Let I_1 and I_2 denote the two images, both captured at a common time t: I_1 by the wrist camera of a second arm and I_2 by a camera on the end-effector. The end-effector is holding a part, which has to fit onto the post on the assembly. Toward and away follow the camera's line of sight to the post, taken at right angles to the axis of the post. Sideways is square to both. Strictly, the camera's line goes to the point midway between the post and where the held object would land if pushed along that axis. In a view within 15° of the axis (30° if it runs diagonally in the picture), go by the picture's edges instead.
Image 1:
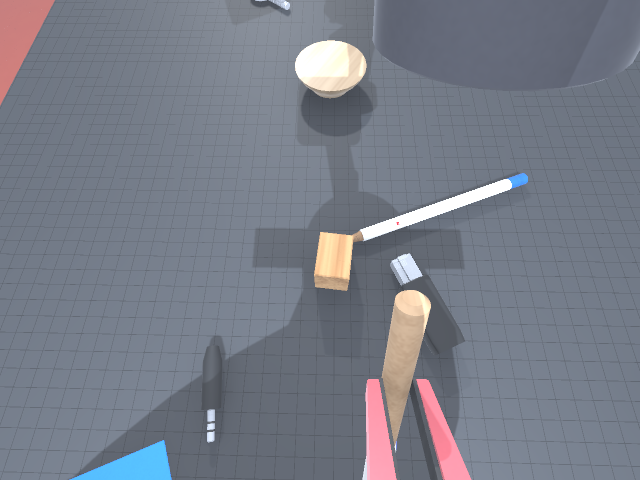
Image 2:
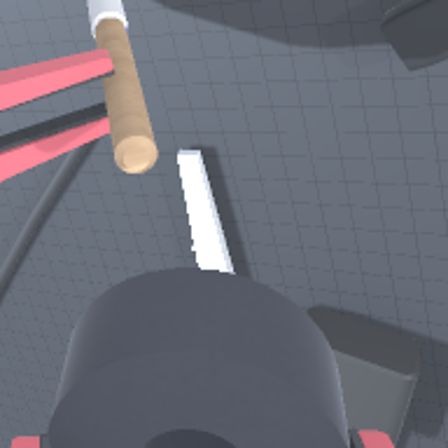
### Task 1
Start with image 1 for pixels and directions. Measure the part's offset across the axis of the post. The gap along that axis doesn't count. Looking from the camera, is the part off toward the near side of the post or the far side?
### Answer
Far side
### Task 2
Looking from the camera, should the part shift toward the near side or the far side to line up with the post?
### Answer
Near side
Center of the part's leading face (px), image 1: [492, 38]
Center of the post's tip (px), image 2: [136, 158]
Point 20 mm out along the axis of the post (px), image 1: [435, 195]
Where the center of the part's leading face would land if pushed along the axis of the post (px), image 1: [429, 292]
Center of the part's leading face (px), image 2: [198, 375]
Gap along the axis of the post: 39.2 mm
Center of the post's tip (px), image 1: [413, 297]
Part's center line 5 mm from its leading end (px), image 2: [196, 413]
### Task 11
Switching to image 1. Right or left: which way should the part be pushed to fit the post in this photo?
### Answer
It should be pushed to the left.
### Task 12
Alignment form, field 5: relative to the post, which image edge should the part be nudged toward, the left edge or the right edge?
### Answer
Left edge
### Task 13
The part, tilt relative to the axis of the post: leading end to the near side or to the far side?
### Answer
Far side
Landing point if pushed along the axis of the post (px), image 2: [151, 174]
